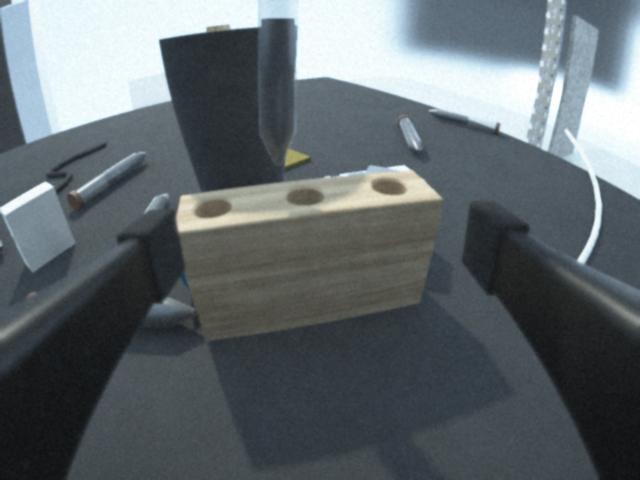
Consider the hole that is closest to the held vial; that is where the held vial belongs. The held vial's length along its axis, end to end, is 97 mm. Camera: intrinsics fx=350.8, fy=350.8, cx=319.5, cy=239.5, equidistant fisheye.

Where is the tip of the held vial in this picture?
(278, 163)
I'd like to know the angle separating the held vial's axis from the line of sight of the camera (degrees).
69
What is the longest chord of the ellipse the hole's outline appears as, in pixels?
38
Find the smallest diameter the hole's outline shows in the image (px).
18
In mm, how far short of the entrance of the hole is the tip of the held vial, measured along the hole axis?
10.6 mm
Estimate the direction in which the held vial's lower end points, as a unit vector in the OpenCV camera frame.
[-0.03, 0.84, 0.54]
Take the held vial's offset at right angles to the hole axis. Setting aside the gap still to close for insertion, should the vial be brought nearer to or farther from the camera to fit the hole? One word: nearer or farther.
nearer
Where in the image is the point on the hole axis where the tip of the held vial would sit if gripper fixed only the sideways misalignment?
(304, 169)
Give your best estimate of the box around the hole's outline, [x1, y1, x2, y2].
[285, 186, 323, 204]
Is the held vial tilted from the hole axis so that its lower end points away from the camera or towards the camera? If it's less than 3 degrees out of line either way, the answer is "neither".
neither
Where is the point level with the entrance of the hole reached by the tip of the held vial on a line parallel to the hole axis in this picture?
(279, 188)
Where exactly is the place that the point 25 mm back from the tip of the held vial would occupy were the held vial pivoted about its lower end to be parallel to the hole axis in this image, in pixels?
(275, 99)
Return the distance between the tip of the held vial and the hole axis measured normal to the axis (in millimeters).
11.2
